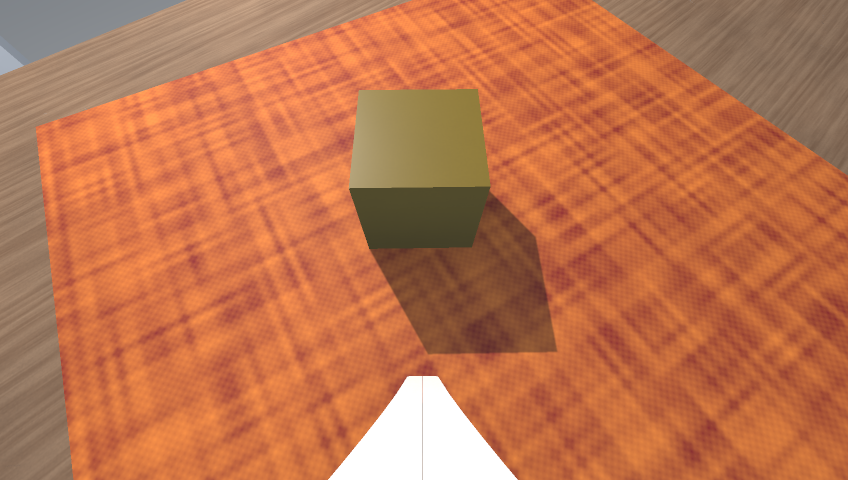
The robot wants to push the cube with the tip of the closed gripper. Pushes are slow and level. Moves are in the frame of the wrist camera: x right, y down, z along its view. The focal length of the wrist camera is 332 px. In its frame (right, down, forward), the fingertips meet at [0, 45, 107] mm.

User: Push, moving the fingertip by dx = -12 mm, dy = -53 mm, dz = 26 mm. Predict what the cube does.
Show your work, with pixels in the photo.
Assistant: The push goes from [422, 379] to [393, 220].
In the photo, it goes mostly up.
The center of mass is at [419, 174]. Projected to the push's height, it's at [419, 195].
The push's line passes left of the center of mass.
Pushing up, left of the center of mass, turns it clockwise.
Answer: It slides, and turns clockwise by about 10° (seen from above).
